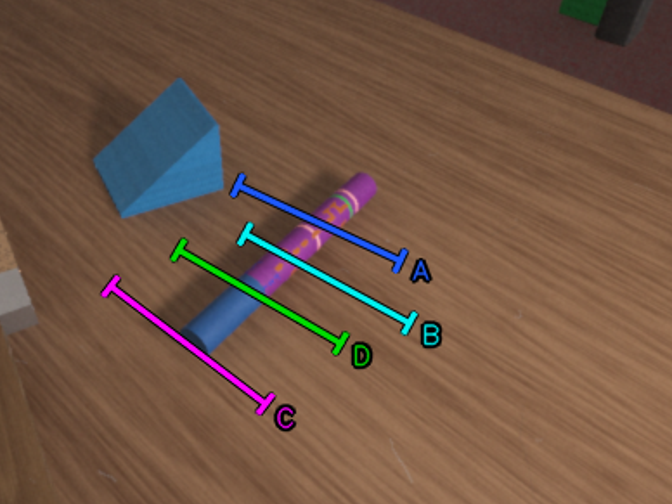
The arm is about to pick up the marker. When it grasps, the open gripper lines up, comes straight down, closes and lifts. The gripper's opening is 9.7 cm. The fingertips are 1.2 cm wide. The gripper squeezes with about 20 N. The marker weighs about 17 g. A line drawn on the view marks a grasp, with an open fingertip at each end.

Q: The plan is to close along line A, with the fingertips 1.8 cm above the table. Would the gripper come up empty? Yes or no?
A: Yes
